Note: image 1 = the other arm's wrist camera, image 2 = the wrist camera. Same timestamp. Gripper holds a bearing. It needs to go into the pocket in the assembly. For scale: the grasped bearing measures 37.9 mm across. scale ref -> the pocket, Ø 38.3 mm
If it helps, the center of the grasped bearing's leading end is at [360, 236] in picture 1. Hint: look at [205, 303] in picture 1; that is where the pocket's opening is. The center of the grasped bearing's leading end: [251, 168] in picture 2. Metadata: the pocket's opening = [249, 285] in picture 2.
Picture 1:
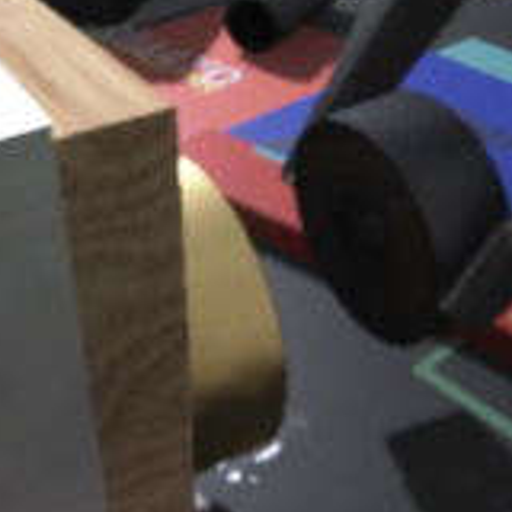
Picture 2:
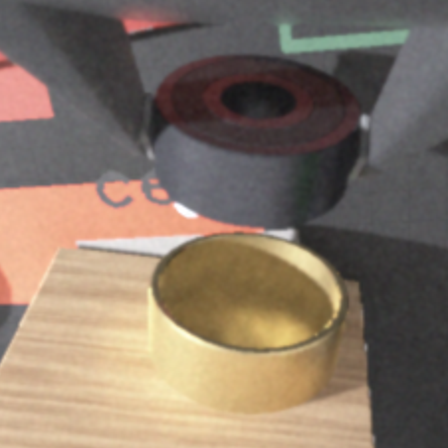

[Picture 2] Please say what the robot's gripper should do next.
Swing the bearing's back end 5° to the far side, pivoting on its leading end. Shift the bearing 2 mm right. Then push it straight in.
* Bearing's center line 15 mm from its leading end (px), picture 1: [432, 202]
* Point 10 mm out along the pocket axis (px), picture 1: [266, 280]
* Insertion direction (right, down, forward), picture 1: [-0.91, 0.31, -0.29]
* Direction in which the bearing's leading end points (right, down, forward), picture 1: [-0.89, 0.38, -0.23]
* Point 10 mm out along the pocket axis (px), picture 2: [254, 247]
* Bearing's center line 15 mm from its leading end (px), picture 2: [258, 101]
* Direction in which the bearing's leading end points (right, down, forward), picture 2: [-0.07, 0.79, 0.60]
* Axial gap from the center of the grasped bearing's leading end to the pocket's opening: 29 mm
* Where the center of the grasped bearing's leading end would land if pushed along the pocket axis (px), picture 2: [238, 284]
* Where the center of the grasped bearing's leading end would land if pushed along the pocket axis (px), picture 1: [197, 294]
